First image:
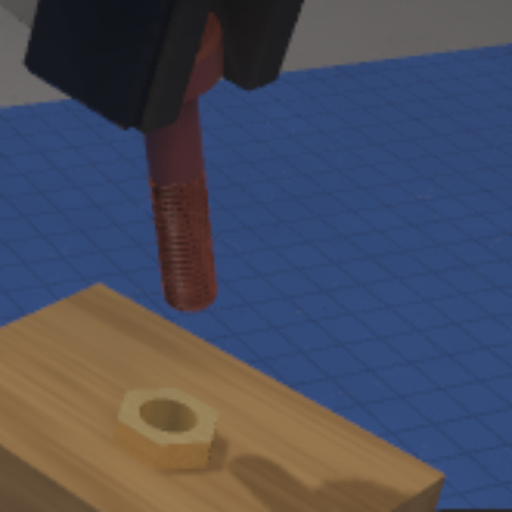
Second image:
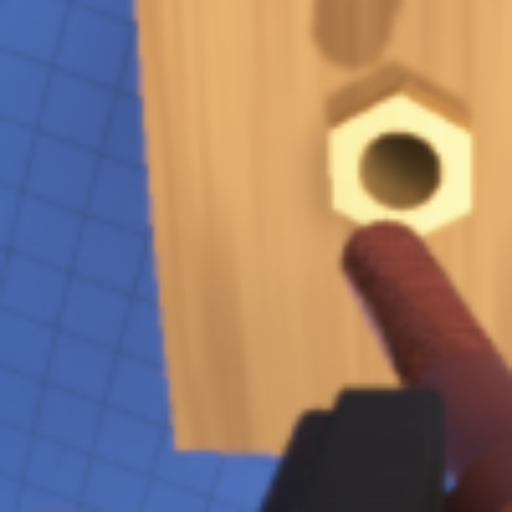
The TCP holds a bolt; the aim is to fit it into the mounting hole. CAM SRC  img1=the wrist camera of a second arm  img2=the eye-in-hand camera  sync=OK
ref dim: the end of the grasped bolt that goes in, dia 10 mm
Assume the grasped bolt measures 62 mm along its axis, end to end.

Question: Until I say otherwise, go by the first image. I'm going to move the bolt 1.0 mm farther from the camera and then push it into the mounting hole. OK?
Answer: No. Tilt the bolt's rear end 11 deg right and 17 deg farther from the camera, pivoting on its tip. Then make that move, and push it straight in.
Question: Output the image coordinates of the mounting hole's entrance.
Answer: [168, 415]
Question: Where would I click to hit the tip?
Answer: [190, 294]
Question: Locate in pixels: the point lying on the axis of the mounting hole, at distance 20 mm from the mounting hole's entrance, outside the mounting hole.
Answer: [184, 329]
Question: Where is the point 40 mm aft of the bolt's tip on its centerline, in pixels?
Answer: [172, 132]
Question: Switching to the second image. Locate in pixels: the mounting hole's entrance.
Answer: [400, 171]
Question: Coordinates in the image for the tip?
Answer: [381, 257]
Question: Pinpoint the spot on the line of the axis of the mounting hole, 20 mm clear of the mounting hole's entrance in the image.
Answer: [382, 231]
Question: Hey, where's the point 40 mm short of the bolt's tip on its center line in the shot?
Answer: [492, 438]
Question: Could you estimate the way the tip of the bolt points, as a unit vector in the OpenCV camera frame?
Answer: [-0.35, -0.33, 0.87]
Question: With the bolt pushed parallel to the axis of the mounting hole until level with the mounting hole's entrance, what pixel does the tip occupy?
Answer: [406, 168]
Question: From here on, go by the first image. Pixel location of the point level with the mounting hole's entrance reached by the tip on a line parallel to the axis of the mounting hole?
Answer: [167, 418]
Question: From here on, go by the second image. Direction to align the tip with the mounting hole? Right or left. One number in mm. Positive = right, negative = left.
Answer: -0.7
